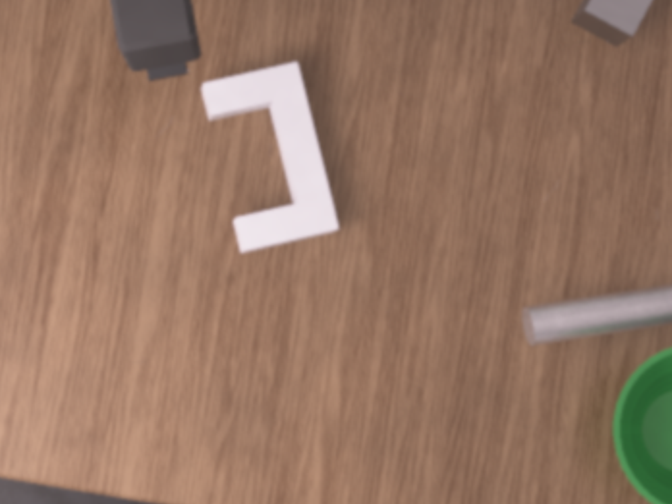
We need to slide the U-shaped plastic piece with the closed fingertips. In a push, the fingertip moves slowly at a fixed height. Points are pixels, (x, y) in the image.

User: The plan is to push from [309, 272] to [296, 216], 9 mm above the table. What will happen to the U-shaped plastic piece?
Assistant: It slides along with almost no turn.
